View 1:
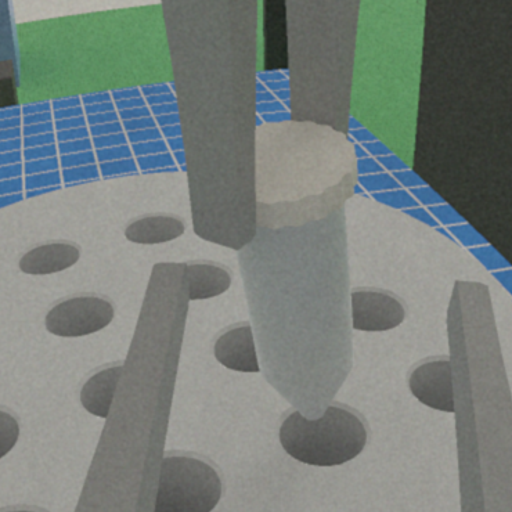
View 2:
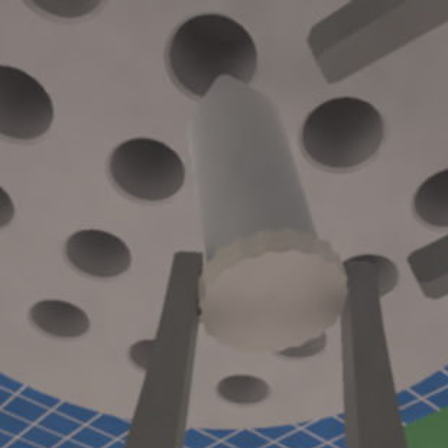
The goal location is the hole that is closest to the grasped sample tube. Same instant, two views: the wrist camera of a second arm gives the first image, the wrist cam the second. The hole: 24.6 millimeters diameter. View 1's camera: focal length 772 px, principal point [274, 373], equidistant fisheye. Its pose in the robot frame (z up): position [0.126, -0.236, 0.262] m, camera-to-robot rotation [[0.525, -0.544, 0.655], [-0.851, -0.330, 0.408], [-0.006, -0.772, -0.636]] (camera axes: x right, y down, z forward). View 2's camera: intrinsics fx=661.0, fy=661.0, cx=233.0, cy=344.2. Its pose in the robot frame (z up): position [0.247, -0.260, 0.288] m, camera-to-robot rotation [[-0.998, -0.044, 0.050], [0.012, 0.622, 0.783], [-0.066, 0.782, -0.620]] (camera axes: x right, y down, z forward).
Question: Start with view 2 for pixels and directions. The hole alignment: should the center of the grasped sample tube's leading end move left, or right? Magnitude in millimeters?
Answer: Left, 4 mm

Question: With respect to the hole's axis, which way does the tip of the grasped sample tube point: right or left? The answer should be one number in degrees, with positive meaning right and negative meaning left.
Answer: -11
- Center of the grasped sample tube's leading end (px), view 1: [313, 411]
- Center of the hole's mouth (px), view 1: [323, 431]
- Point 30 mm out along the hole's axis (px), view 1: [327, 345]
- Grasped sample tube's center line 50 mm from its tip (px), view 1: [295, 271]
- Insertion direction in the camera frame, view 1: [0.01, 0.77, 0.64]
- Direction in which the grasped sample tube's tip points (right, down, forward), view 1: [0.12, 0.65, 0.75]
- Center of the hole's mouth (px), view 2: [212, 61]
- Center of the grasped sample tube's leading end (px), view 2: [224, 85]
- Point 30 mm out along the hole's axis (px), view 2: [202, 123]
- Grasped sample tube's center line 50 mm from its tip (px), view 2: [252, 206]
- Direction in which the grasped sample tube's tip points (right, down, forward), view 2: [-0.13, -0.78, 0.61]
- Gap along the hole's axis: 10 mm
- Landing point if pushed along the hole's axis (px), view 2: [227, 65]
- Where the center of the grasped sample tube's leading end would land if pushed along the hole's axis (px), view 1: [312, 438]

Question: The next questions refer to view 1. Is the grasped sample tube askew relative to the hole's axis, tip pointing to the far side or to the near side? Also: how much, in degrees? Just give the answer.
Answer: Far side, 10°

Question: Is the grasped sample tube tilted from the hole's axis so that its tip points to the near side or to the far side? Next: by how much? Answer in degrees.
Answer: Far side, 10°
